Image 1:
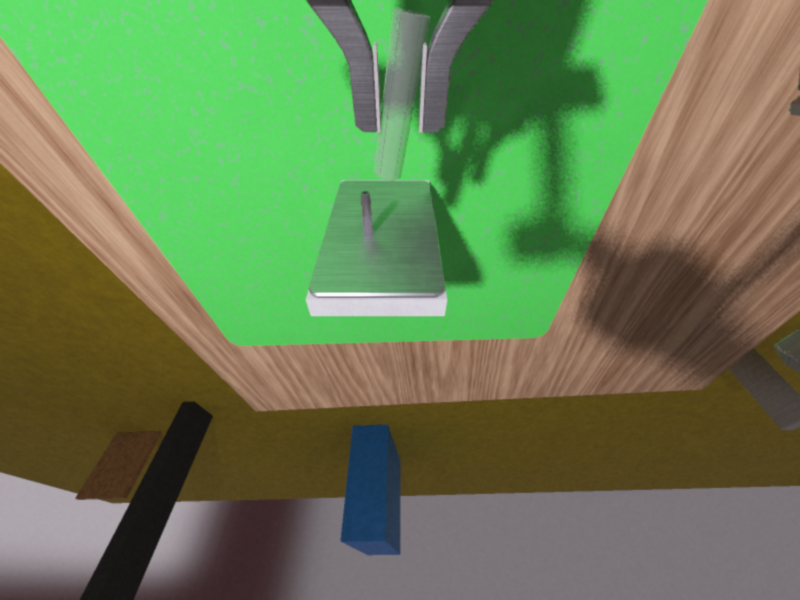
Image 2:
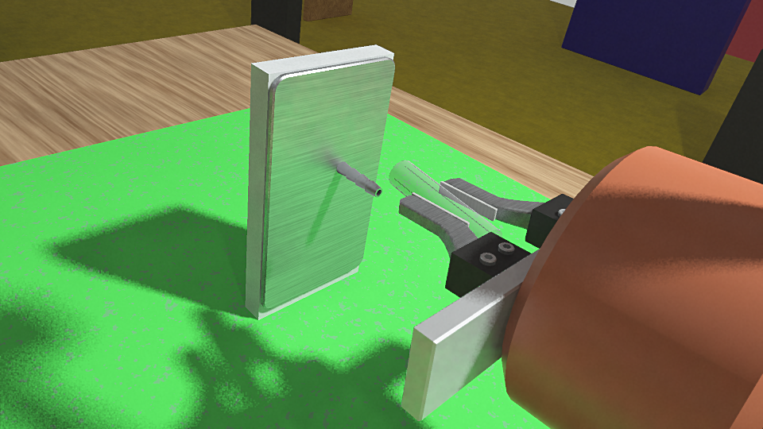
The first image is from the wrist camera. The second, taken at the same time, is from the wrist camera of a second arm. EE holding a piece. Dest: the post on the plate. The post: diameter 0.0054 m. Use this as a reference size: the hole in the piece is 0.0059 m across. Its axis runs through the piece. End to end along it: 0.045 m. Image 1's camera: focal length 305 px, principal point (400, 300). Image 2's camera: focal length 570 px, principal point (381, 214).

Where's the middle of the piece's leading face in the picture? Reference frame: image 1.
(387, 174)
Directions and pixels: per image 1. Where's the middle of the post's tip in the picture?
(365, 192)
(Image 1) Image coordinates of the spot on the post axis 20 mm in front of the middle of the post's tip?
(361, 148)
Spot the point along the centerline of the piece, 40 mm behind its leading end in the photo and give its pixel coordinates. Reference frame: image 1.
(408, 37)
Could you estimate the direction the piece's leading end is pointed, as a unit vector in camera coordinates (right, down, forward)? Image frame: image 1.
[-0.17, 0.67, 0.72]
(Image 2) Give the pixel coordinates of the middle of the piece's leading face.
(400, 173)
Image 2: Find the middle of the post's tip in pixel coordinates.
(378, 192)
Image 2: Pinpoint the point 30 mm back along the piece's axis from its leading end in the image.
(456, 217)
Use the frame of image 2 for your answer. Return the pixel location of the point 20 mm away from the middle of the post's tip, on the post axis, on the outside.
(414, 217)
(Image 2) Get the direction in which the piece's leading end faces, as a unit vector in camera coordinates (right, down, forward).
[-0.55, -0.51, 0.66]
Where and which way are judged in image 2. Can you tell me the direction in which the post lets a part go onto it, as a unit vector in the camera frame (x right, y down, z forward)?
[-0.69, -0.49, 0.54]
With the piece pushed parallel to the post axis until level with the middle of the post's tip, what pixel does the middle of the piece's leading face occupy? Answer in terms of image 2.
(364, 150)
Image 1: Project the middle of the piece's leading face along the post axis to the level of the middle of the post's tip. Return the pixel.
(388, 217)
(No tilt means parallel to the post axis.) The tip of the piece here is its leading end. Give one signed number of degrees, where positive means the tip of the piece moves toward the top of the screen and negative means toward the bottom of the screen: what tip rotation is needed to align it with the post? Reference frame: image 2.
-5
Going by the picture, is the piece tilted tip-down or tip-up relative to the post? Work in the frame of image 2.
tip-up
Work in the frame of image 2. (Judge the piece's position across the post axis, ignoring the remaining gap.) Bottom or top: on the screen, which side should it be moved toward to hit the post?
bottom
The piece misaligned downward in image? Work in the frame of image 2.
No
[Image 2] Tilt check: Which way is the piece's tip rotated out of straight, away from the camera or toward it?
The tip is rotated 9° away from the camera.
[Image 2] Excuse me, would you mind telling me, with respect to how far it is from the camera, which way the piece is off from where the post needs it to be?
Too near the camera
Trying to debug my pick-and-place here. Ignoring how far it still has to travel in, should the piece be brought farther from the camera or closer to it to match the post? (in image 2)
Farther
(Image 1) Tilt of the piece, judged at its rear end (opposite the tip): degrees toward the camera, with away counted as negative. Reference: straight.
2°
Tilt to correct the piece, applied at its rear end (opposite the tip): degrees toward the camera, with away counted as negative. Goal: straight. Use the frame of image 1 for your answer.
-2°
